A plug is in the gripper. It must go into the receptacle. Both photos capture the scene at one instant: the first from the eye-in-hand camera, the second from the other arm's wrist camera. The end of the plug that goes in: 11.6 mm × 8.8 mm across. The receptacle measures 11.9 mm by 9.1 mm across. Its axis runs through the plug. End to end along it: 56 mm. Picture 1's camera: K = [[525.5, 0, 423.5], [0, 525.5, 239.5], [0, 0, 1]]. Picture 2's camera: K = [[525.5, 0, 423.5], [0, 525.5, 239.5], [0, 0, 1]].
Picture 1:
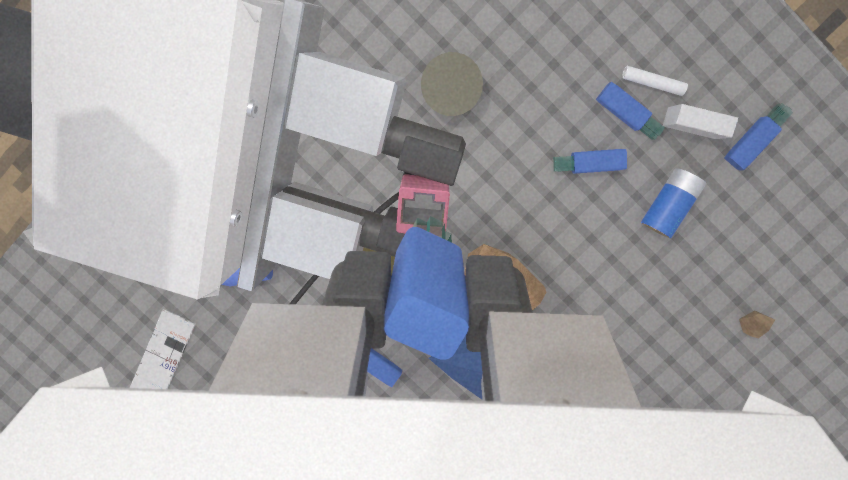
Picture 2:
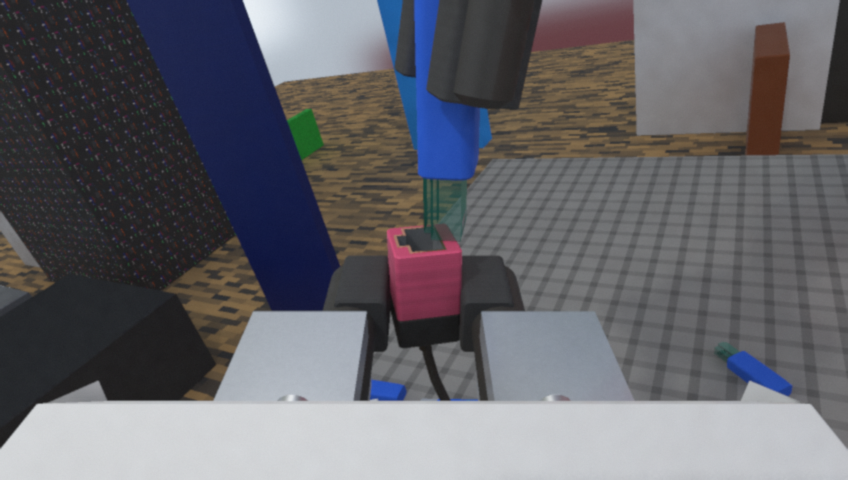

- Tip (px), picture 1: (429, 234)
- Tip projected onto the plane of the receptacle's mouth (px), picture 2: (449, 231)
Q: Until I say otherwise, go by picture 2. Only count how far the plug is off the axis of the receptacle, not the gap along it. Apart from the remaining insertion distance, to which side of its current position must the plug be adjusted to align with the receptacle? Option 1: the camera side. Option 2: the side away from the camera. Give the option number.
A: 1
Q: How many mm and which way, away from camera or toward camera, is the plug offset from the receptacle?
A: 4.0 mm away from the camera.
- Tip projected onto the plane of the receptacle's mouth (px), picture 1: (429, 234)
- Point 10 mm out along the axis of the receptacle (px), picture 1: (421, 223)
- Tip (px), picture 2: (449, 230)
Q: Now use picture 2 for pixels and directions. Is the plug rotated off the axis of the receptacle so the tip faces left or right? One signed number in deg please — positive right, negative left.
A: 0
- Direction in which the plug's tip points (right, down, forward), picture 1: [0.02, -0.36, 0.93]
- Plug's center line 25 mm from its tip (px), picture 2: (449, 122)
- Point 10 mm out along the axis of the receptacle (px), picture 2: (422, 197)
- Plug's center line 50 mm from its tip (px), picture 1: (426, 314)
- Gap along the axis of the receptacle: 0.2 mm
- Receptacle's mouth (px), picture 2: (422, 238)
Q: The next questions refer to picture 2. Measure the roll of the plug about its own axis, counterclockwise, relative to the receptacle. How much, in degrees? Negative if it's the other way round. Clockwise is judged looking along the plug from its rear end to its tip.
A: -21
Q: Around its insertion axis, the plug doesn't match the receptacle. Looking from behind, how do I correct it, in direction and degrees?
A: Counter-clockwise by 21°
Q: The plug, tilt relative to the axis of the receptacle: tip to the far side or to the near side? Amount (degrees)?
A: 0 degrees
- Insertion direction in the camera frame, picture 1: [0.02, -0.36, 0.93]
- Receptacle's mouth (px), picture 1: (422, 212)
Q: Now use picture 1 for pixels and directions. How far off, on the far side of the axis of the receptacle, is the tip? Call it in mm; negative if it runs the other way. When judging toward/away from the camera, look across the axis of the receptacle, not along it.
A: 6.8
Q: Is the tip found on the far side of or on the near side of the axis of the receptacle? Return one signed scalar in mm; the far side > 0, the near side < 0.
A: 6.8
